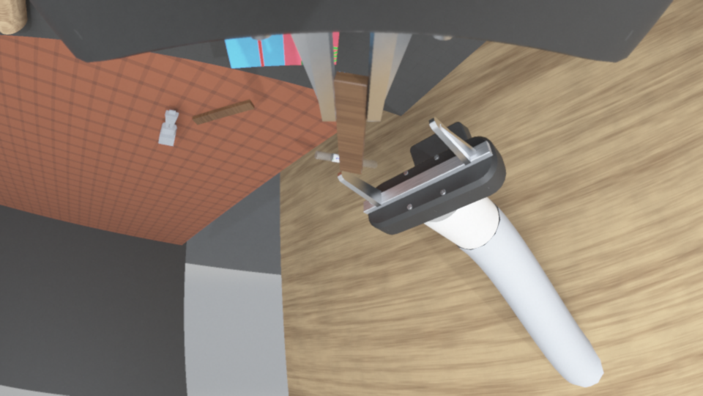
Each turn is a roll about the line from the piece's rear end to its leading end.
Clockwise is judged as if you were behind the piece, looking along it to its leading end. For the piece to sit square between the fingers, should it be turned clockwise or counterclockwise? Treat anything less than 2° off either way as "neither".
Counterclockwise

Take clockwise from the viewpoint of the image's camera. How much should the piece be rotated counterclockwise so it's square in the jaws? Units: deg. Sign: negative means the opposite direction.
12

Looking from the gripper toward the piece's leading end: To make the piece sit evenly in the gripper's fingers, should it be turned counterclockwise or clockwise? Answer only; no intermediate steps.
Counterclockwise

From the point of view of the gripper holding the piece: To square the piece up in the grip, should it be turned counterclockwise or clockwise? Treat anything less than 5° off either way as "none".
Counterclockwise
